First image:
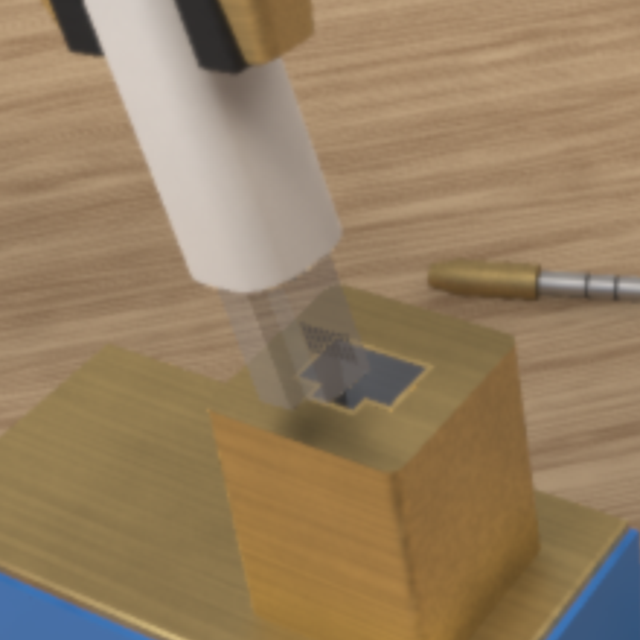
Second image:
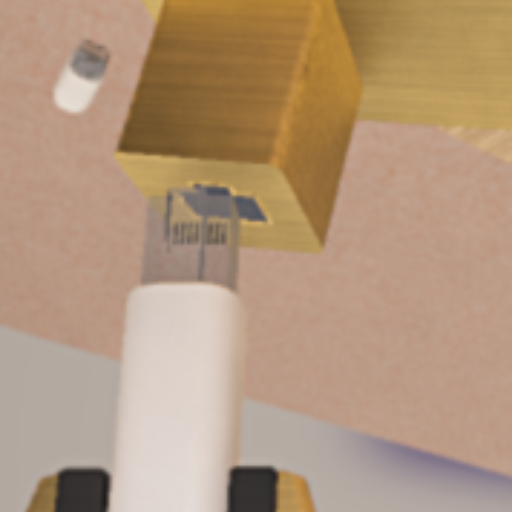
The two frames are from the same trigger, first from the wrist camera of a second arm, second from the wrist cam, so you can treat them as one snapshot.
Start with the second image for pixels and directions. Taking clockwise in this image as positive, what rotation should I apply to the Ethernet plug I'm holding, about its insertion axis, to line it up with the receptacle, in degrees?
-9.0°

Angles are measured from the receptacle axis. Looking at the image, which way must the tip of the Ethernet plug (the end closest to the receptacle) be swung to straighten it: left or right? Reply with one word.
right

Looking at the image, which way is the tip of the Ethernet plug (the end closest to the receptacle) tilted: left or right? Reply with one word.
left

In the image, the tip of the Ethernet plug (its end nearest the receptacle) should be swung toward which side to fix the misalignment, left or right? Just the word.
right

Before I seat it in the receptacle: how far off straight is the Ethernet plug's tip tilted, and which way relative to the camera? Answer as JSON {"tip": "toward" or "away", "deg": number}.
{"tip": "away", "deg": 5.7}

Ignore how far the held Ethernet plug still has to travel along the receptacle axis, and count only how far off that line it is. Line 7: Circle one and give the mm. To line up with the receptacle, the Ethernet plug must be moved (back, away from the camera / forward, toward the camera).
Back, away from the camera, 6.9 mm

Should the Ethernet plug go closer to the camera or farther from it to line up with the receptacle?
Farther

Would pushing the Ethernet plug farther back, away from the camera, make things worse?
No

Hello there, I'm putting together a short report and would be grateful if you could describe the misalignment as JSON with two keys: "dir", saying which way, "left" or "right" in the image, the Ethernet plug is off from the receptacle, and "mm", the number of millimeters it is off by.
{"dir": "left", "mm": 3.8}
